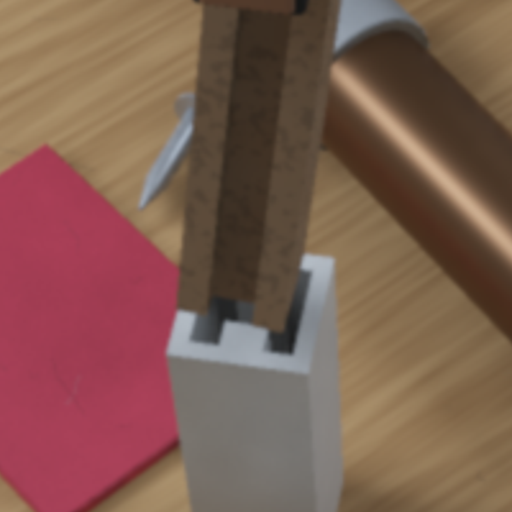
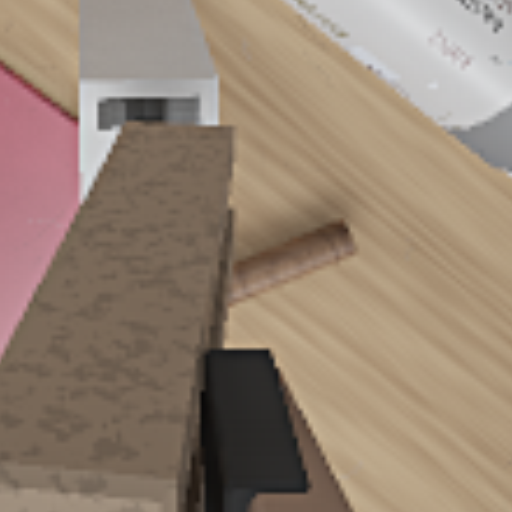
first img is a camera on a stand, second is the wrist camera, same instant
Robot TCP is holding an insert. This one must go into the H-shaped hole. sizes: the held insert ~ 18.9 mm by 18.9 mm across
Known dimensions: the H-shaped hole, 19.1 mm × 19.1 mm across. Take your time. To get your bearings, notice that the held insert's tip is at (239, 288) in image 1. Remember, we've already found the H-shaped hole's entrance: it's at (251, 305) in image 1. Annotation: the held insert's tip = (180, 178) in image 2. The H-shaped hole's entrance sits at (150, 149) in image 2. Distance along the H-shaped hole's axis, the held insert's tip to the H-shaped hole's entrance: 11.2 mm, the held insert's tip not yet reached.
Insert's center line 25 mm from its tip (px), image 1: (252, 182)
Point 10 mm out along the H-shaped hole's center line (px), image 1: (248, 272)
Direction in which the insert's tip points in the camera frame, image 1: [-0.09, 0.65, 0.75]
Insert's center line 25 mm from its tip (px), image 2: (164, 231)
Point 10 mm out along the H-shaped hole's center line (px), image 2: (153, 173)
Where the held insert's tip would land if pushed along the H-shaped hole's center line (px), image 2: (175, 151)
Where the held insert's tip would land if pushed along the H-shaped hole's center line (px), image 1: (243, 325)

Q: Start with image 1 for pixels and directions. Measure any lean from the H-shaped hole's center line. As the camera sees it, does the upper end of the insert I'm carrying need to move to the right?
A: No

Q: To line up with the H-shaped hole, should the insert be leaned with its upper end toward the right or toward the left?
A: Its upper end should be leaned toward the left.

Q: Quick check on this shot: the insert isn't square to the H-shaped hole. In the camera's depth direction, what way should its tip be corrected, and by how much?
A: Away from the camera, 8°

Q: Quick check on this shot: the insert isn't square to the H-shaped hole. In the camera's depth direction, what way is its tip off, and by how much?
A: Toward the camera, 8°

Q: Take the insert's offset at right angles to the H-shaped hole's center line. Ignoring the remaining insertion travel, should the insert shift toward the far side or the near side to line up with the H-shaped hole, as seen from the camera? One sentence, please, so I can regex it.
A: It should shift toward the far side.

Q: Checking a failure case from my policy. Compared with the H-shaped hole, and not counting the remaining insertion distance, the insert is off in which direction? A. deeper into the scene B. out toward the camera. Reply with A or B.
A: B

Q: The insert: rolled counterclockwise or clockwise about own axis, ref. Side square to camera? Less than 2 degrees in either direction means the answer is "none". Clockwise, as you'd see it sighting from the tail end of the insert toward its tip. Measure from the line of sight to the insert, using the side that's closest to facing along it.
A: Clockwise

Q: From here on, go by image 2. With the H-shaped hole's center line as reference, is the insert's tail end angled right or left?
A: Left

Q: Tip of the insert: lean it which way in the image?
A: Left
